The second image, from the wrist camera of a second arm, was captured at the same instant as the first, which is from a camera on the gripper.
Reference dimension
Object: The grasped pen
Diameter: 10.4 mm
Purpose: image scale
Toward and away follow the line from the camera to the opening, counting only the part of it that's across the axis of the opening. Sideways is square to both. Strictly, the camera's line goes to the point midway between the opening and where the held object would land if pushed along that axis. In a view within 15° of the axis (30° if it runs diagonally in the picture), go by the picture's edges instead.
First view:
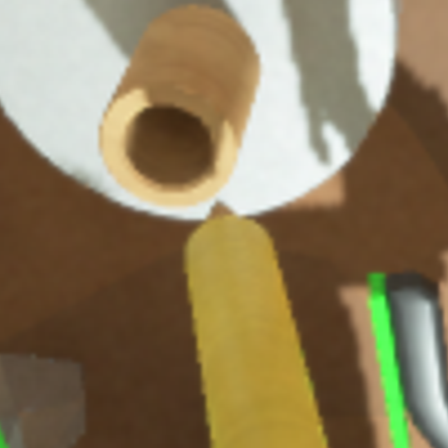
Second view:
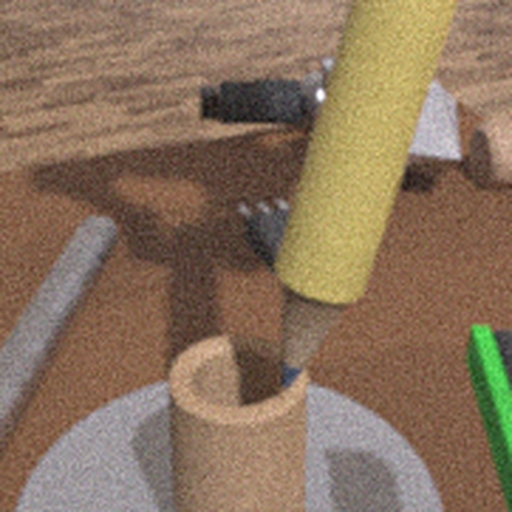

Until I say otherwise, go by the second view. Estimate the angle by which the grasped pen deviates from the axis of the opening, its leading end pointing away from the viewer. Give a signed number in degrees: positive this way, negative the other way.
-2
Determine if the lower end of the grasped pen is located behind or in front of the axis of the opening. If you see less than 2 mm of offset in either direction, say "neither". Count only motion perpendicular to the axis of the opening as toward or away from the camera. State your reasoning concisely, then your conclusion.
The second view: leading end at x=286, y=386, opening at x=237, y=374
The first view: leading end at x=218, y=202, opening at x=167, y=148
Let g be the gap along the axis, d the offset away from the second view's camera, and s the offset to the right in the second view
s ≈ 5.9 mm
In the second view it looks -1.5 mm out along the axis: 0.8 g + 0.6 d - 0.02 s = -1.5
In the first view it looks 3.8 mm out along the axis: 0.48 g - 0.75 d - 0.45 s = 3.8
Solving: g = 3.2 mm, d = -6.6 mm
Answer: In front
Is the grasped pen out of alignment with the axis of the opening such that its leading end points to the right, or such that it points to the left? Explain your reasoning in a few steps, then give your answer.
Leading end at x=286, y=386
30 mm back along its center line: x=356, y=156
If it were straight, that would be at x=288, y=152
The difference has a component of 68.1 px to the right
At about 9.36 px/mm, that's 68.1 / 9.36 = 7.3 mm
Its tail end leans asin(7.3 / 30) = 14° that way, so its leading end points to the left
Answer: Left
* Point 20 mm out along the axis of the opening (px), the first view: x=135, y=227
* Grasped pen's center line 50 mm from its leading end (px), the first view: x=263, y=419
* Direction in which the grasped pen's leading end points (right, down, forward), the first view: [-0.20, -0.54, 0.82]
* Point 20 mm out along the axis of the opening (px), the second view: x=236, y=232
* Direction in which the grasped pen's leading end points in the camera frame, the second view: [-0.24, 0.92, 0.31]
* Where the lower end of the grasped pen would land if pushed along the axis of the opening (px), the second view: x=286, y=408
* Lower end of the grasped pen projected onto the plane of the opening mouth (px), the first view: x=222, y=190
